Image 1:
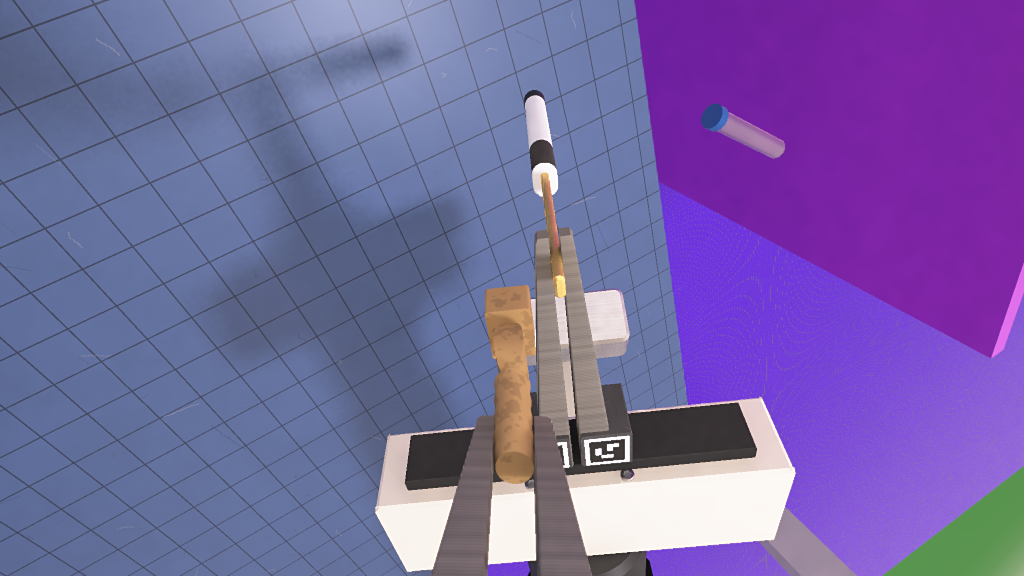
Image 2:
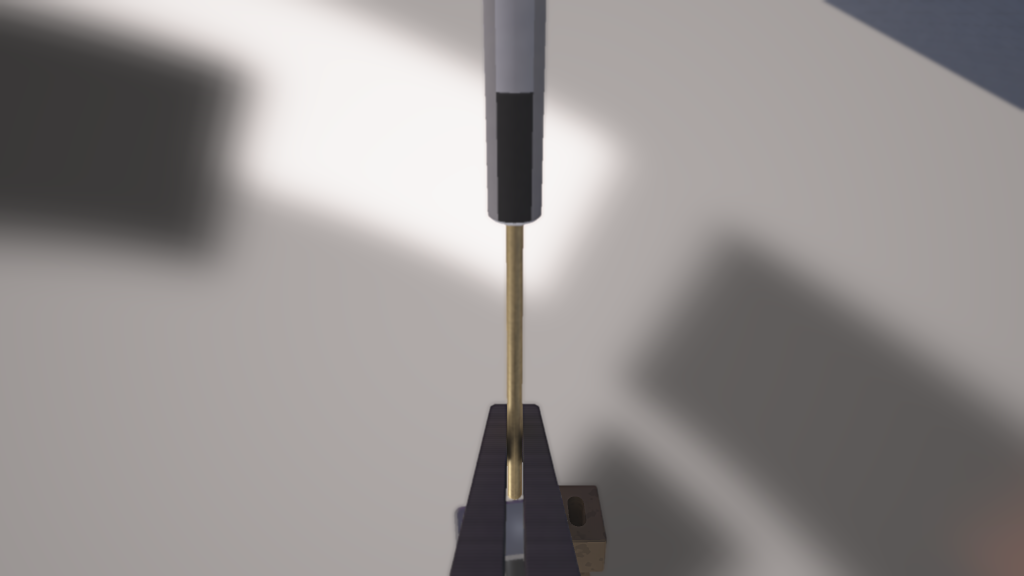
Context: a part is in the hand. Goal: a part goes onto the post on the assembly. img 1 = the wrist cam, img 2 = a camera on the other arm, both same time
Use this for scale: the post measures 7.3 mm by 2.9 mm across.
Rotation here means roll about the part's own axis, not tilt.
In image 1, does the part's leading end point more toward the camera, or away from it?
away
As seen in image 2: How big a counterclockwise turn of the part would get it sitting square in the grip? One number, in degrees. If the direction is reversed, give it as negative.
7
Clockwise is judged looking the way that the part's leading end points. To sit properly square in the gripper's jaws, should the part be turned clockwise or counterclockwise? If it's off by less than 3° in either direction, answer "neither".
clockwise
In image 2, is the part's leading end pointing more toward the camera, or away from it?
toward
